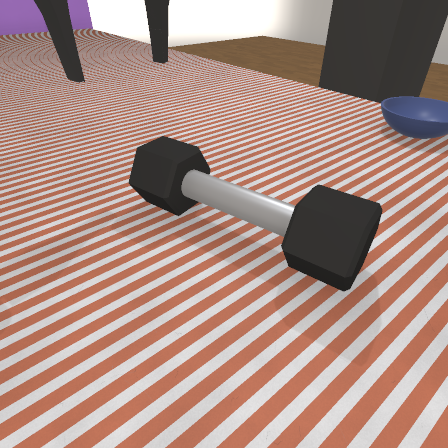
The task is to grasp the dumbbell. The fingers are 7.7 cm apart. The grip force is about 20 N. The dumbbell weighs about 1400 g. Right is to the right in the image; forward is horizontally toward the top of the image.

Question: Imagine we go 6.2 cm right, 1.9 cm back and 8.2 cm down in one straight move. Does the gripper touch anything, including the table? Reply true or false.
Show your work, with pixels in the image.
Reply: Path of the gripper's tip: [122, 70] to [203, 174]
Height above the table: 10.7 cm to 2.5 cm
After 8.2 cm, a finger hits the dumbbell at [149, 168].
Answer: true
